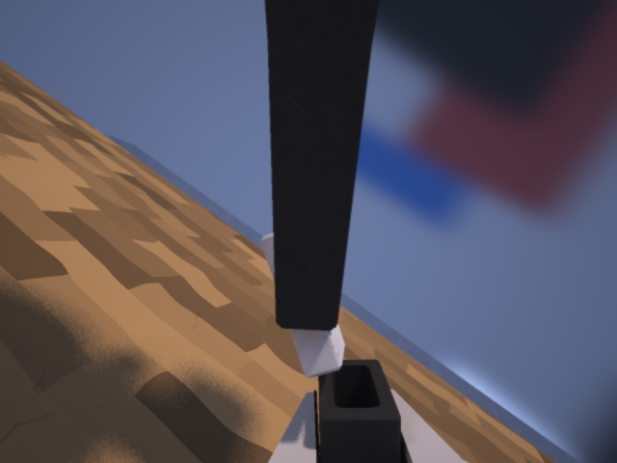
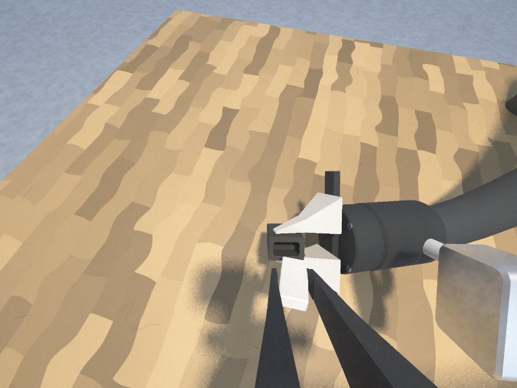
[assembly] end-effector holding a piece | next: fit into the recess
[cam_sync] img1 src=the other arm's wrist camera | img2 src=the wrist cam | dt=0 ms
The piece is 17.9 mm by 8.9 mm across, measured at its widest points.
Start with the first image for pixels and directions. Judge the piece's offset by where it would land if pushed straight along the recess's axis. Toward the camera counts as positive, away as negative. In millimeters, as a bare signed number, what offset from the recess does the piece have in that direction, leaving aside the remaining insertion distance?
5.2
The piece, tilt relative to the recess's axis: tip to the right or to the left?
right
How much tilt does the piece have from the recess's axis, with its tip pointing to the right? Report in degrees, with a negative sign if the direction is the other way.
18
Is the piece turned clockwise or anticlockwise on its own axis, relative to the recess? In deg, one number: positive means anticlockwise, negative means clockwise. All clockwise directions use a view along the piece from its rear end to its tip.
-6
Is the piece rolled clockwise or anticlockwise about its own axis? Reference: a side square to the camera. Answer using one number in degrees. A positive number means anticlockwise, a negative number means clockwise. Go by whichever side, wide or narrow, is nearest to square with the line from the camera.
-11
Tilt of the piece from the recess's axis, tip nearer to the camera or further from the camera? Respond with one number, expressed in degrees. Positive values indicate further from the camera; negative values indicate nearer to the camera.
-10
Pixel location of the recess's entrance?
[353, 384]
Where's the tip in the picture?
[327, 361]
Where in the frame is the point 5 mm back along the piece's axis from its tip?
[321, 342]
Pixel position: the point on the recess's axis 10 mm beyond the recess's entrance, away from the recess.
[353, 348]
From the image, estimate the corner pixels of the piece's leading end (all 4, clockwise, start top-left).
[318, 355], [343, 347], [339, 369], [309, 378]
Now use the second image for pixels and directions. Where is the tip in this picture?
[294, 262]
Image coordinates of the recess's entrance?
[286, 249]
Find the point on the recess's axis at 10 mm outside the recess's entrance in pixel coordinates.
[288, 254]
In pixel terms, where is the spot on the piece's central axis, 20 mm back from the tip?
[293, 284]
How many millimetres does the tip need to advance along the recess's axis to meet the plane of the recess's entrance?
8.8 mm
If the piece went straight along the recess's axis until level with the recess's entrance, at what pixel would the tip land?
[292, 257]
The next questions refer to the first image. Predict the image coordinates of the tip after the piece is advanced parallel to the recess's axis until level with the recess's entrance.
[328, 395]
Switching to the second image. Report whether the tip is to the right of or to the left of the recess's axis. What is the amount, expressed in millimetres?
2.2 mm right
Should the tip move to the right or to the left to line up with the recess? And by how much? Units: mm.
2.2 mm left
